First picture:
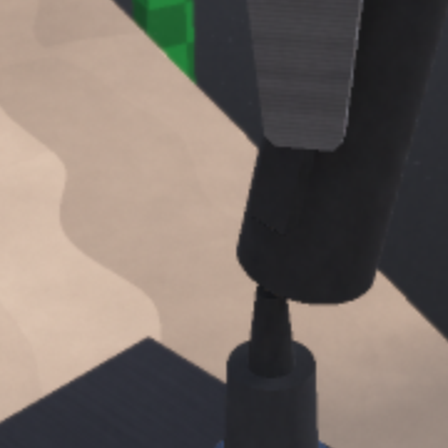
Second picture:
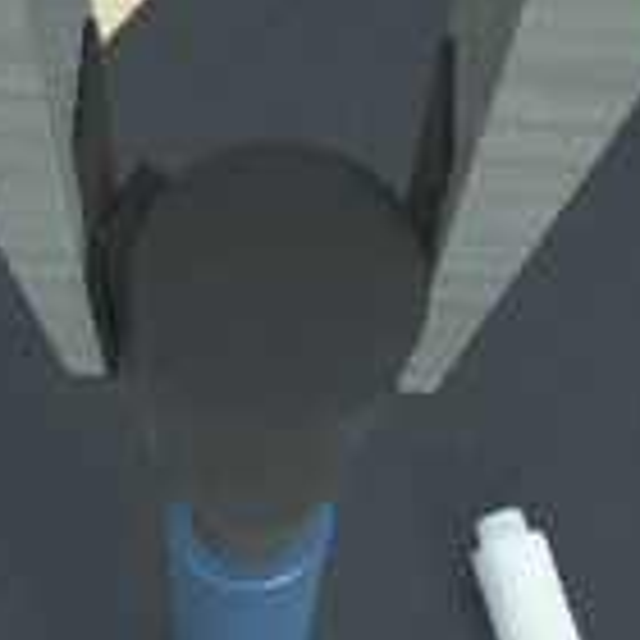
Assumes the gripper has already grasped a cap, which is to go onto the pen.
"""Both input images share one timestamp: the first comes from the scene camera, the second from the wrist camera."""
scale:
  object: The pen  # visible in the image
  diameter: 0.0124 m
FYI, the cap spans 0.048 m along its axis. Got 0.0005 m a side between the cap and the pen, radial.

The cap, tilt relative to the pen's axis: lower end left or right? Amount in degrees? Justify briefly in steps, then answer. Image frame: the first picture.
Lower end at [305, 263]
30 mm back along its center line: [358, 46]
If it were straight, that would be at [307, 40]
The difference has a component of 51.4 px right
At about 8.93 px/mm, that's 51.4 / 8.93 = 5.8 mm
Its back end leans asin(5.8 / 30) = 11° that way, so its lower end points left
=> 11 deg left
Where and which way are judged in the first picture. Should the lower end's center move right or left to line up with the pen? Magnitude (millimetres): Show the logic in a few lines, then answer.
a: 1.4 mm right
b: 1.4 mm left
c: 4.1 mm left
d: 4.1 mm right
Lower end at [305, 263], pen at [271, 289]
Gap along the axis ≈ 4.4 mm
Pushed straight on, it lands at [304, 293]
Its miss has a component of 33.8 px right
Scale that way ≈ 8.19 px/mm
Offset = 33.8 / 8.19 = 4.1 mm
=> c
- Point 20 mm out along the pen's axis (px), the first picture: [270, 148]
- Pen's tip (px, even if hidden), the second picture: [255, 406]
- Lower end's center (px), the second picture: [252, 432]
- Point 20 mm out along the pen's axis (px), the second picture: [261, 308]
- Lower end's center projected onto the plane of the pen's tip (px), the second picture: [251, 451]
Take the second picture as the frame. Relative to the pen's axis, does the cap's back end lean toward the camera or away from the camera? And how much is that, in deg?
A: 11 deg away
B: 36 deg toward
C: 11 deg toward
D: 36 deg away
C
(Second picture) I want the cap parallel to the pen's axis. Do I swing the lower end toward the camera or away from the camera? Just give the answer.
Toward
